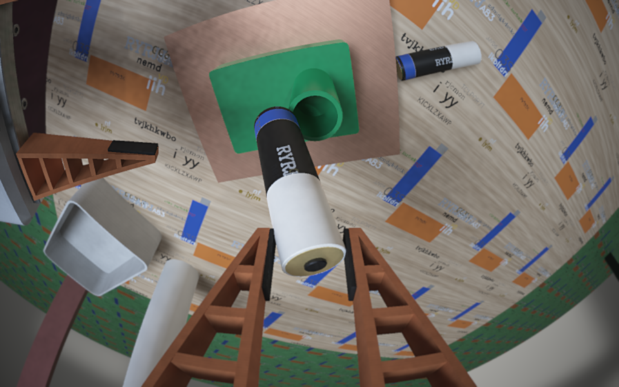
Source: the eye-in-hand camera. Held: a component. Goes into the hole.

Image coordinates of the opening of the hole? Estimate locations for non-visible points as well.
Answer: [315, 117]
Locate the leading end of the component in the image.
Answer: [275, 124]
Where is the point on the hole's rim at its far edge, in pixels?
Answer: [311, 137]
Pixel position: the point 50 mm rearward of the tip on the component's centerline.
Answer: [302, 219]
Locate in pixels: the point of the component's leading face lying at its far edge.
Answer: [273, 141]
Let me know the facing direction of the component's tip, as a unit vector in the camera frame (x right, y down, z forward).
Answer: [-0.25, -0.74, 0.62]
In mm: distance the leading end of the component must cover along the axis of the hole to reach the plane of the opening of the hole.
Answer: 4.0 mm
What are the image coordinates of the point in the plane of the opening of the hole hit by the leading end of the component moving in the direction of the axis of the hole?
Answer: [276, 120]
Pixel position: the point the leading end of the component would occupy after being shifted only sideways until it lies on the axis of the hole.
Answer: [315, 120]
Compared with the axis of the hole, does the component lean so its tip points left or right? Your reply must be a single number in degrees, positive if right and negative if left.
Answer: -16
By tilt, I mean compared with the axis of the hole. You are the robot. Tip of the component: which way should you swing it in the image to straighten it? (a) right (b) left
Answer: a
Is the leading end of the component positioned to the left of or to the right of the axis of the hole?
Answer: Left
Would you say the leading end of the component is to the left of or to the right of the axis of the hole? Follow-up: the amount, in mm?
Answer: Left, 16.6 mm
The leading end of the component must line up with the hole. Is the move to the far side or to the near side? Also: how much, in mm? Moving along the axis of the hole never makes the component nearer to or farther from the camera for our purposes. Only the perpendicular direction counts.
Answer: Near side, 3.8 mm
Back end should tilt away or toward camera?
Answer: toward
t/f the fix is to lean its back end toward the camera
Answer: true
